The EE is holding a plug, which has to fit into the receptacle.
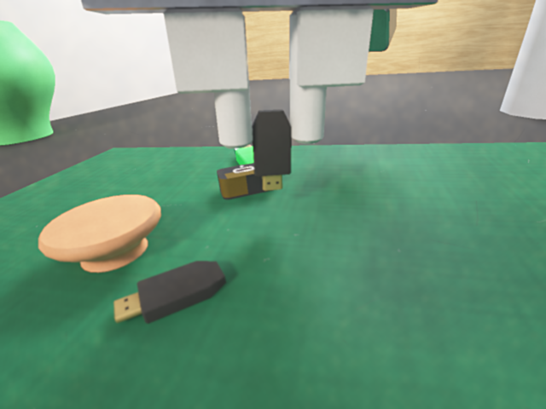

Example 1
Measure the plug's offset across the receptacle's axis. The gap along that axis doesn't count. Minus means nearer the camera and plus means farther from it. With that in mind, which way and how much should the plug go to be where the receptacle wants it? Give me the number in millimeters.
+33.3 mm
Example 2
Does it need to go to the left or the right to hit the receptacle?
left
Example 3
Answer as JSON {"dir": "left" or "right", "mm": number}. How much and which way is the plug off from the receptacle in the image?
{"dir": "right", "mm": 12.3}
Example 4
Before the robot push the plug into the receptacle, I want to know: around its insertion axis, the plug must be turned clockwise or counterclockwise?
Counterclockwise
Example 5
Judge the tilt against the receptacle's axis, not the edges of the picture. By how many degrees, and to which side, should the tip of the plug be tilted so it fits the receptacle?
4° to the right
